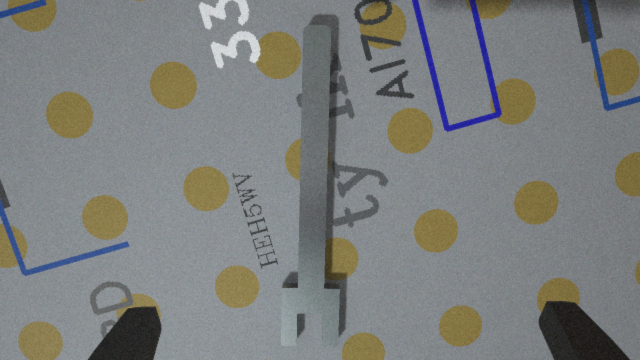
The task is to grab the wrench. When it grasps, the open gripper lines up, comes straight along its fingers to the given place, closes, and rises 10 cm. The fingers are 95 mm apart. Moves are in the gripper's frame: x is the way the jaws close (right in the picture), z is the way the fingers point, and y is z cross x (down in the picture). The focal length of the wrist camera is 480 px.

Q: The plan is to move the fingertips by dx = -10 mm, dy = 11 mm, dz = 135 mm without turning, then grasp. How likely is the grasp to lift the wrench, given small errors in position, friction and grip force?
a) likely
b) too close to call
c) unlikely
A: a

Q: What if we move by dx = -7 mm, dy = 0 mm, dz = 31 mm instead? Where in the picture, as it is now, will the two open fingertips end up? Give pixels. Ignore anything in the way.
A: (161, 230) and (479, 226)

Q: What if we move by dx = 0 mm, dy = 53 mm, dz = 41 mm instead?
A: (212, 314) and (461, 311)
